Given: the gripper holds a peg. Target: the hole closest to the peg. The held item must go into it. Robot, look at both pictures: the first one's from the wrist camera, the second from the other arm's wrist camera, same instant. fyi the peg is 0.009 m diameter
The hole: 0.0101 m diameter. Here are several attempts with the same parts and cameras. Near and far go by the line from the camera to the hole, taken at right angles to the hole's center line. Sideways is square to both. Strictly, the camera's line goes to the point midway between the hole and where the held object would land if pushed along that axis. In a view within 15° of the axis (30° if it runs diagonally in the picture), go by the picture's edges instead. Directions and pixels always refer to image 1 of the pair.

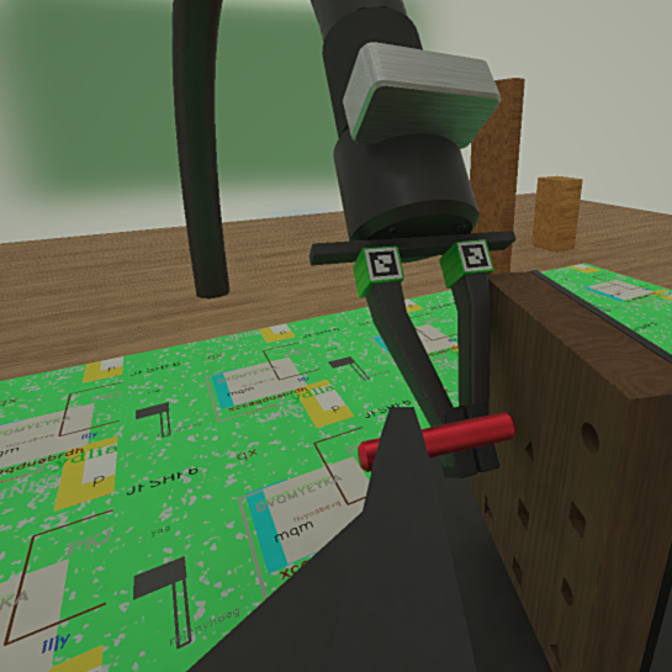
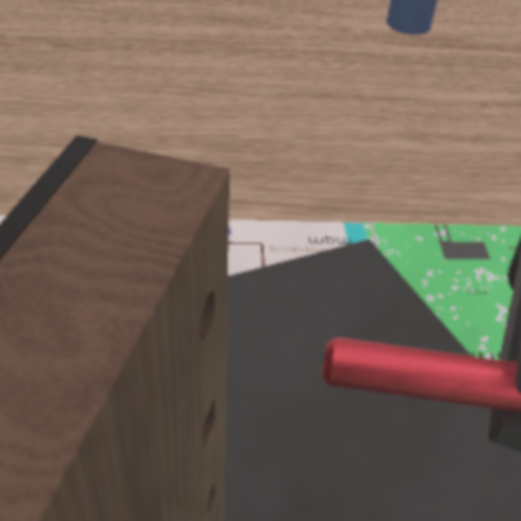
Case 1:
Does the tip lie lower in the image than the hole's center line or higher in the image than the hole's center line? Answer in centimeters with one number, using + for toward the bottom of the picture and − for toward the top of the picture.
-0.7
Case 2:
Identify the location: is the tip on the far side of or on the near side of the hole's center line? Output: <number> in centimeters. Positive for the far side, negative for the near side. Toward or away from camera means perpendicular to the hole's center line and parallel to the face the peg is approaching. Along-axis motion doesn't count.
0.4
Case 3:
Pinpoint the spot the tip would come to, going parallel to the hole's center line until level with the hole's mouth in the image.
(578, 416)

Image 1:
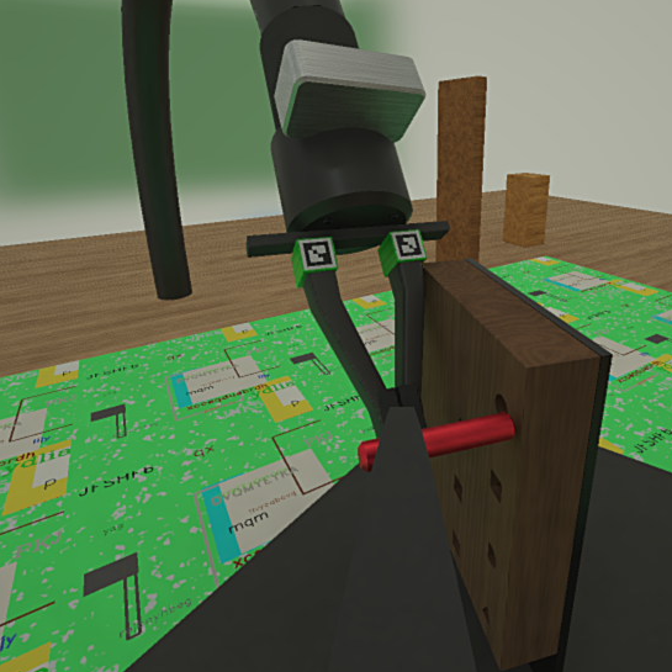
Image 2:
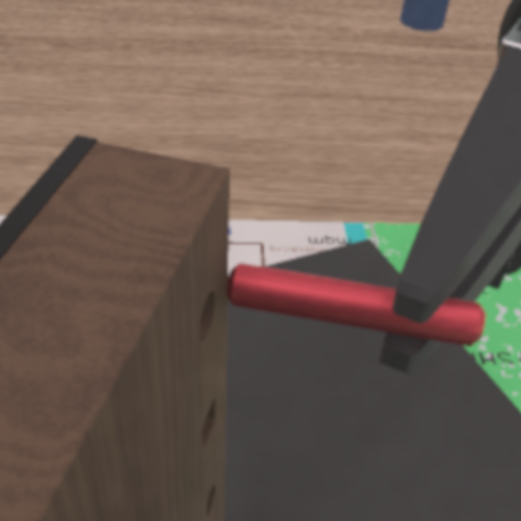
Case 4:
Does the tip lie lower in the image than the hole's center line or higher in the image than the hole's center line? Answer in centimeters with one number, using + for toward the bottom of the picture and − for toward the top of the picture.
0.6
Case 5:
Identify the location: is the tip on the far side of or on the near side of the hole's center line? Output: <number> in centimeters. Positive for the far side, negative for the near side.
-0.8
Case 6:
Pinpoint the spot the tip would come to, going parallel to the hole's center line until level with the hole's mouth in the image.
(515, 424)
